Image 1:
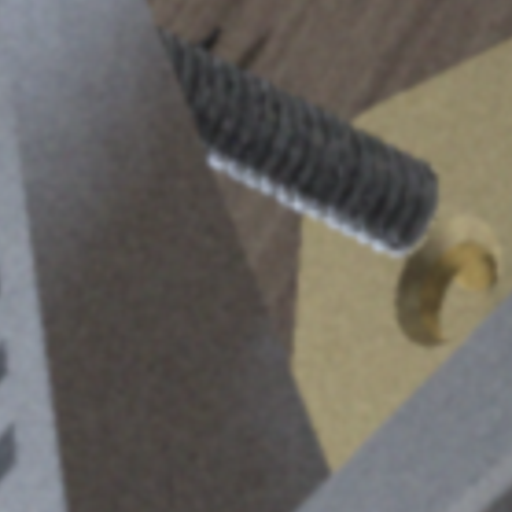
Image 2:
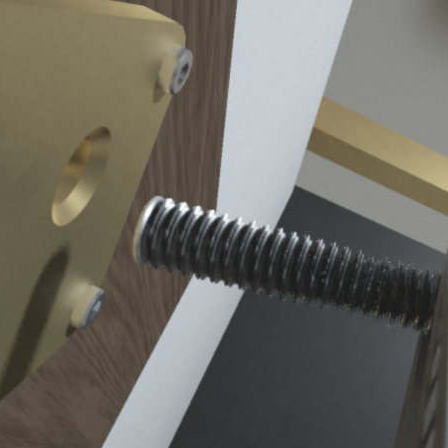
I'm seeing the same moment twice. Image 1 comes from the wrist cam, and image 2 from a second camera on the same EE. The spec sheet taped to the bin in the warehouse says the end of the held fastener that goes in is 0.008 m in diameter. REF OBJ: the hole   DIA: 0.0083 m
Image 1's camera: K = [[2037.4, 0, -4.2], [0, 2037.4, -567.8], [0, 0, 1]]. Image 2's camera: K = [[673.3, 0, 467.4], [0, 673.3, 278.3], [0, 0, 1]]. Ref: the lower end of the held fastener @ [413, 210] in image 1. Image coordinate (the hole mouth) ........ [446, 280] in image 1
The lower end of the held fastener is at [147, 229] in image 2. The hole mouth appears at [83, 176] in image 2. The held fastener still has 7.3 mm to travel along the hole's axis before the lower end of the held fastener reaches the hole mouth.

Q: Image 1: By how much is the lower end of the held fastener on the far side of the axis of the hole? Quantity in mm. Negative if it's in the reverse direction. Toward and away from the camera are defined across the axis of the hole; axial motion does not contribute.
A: -1.5
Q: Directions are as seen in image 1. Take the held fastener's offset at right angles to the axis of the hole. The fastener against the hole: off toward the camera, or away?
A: toward the camera
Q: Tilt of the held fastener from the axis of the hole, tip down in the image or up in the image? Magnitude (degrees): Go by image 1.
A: up, 8 degrees
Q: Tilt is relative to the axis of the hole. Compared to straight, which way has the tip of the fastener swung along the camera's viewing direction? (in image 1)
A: Toward the camera
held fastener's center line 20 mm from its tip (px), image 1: [205, 106]
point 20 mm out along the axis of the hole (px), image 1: [272, 154]
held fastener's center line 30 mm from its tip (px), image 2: [414, 299]
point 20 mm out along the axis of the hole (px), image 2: [268, 255]
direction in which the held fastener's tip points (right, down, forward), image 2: [-0.96, -0.26, -0.15]
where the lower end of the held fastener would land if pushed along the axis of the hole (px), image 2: [78, 200]
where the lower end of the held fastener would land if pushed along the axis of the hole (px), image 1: [475, 256]
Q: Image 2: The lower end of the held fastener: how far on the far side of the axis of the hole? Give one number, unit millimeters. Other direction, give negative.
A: 2.1
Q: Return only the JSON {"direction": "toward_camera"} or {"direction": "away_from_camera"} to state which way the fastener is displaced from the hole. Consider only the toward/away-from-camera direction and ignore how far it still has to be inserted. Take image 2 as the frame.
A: {"direction": "away_from_camera"}
